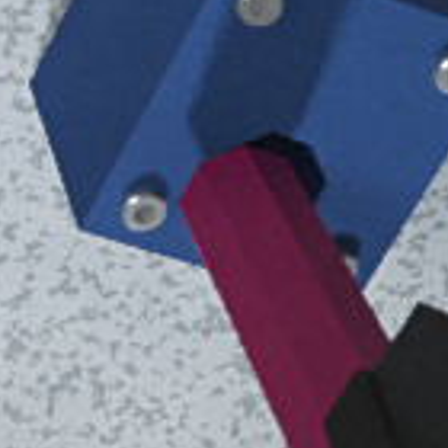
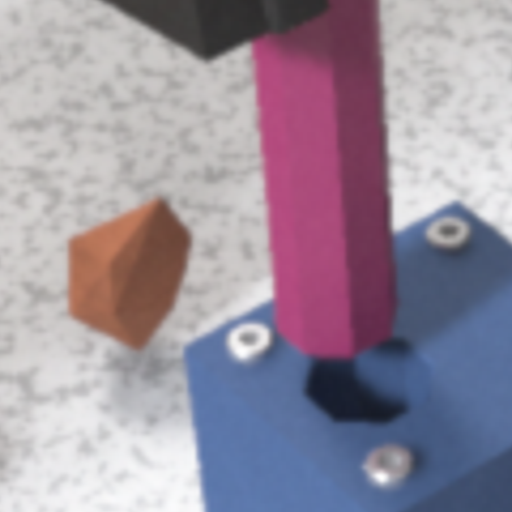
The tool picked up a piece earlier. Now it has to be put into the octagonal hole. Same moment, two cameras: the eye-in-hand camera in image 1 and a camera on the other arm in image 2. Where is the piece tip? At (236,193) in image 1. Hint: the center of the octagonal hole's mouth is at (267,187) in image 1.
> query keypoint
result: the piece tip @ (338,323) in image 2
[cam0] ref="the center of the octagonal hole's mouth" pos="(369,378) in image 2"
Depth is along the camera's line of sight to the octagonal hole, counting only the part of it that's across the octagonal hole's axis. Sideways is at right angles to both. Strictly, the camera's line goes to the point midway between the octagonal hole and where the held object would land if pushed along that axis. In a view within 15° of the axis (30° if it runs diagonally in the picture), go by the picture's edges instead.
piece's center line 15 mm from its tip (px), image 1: (279,278)
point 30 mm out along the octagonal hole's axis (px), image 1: (361,367)
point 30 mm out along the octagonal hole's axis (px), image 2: (351,162)
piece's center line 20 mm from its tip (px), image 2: (327,178)
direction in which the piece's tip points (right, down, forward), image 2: [0.04, 0.86, 0.51]
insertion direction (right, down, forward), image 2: [0.05, 0.85, 0.52]
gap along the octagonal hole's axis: 4.1 mm
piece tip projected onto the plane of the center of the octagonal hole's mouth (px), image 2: (340,351)
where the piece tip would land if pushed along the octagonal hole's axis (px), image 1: (225,171)
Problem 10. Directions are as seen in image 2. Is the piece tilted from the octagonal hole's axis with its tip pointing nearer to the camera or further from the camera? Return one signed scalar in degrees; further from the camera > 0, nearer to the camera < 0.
-1
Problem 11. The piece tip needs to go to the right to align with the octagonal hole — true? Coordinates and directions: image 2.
yes
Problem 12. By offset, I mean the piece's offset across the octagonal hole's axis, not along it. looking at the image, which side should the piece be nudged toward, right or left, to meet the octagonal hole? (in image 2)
right
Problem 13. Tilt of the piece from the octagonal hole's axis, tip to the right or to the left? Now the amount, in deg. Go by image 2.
1 deg left
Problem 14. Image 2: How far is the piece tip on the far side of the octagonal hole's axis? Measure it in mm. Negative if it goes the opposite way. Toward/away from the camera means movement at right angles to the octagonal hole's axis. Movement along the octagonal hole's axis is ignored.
4.9
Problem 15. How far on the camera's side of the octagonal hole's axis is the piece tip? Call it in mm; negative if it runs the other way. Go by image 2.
-4.9
